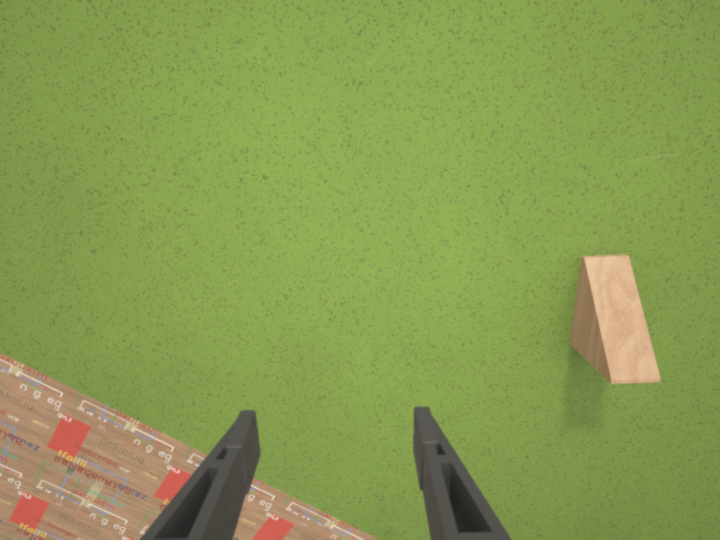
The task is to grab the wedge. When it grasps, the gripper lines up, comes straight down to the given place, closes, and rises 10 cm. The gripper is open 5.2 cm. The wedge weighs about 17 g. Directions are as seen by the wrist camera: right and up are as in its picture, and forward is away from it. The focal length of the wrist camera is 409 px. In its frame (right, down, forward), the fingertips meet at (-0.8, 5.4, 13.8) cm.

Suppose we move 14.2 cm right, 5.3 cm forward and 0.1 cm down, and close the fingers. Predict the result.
The fingers miss it, and close on air.

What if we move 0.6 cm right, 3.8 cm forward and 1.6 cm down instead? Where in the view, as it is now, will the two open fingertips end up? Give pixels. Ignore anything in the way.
(295, 435) and (416, 432)

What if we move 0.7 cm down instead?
(258, 451) and (413, 448)
